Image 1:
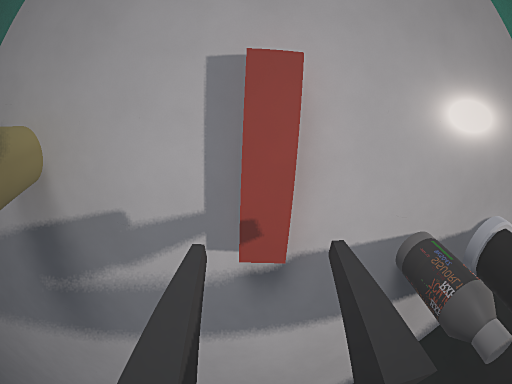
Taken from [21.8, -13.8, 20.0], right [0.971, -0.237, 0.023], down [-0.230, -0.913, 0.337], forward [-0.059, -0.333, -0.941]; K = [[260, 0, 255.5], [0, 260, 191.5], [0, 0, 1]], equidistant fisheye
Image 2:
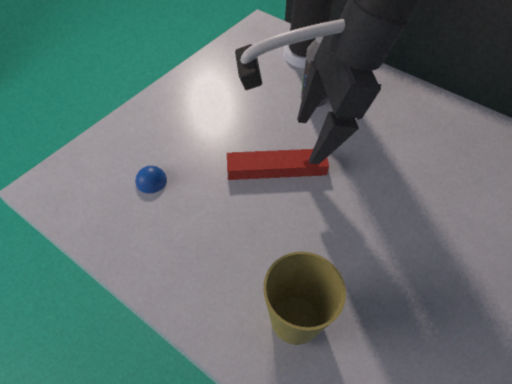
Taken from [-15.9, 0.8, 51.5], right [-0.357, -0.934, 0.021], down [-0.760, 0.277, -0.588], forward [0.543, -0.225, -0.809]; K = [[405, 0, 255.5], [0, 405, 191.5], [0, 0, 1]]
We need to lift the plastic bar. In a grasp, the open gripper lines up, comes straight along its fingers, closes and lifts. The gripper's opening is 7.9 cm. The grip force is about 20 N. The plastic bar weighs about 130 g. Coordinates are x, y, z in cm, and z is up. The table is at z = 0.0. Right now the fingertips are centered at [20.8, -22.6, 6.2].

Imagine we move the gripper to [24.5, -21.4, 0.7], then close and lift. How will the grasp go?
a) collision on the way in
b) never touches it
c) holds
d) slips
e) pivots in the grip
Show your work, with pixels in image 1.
Open fingertips: [256, 190] and [351, 188]
Their height above the table: 0.7 cm
Way in: a finger hits the plastic bar at [249, 211].
Answer: a

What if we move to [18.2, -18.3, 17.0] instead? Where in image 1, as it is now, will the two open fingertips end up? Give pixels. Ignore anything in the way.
[25, 334] and [324, 370]

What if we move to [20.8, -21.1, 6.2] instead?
[198, 230] and [327, 227]
